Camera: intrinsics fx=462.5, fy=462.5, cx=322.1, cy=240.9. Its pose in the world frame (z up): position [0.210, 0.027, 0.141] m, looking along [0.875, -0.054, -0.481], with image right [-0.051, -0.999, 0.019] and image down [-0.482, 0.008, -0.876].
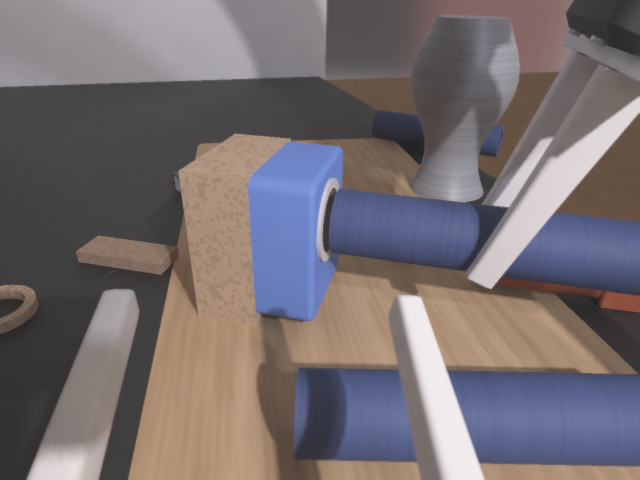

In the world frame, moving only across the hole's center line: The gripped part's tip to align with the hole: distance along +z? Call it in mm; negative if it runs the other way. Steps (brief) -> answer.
Move toward the bottom of the picture ≈ 0.0 mm, along [-0.43, 0.13, -0.89]
Move to the far side ≈ 0.1 mm, along [0.85, -0.26, -0.45]
z: 0.0 × -0.89 + 0.1 × -0.45 = 0.0 mm
=> 0.0
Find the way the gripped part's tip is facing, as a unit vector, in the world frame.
[0.29, 0.96, 0.00]
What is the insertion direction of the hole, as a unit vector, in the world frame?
[0.29, 0.96, 0.00]
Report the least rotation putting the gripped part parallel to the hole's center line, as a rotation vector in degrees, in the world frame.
[0, 0, 0]
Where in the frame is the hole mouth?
[330, 220]
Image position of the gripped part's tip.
[336, 220]
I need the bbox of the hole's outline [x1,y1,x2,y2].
[322, 187, 337, 252]
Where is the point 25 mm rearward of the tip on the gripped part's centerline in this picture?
[391, 227]
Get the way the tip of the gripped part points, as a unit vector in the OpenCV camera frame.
[-0.97, -0.13, 0.20]
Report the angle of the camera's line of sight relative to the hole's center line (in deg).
79
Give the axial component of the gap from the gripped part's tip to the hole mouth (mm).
2.7
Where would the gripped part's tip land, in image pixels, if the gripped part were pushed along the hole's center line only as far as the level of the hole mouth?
[330, 220]
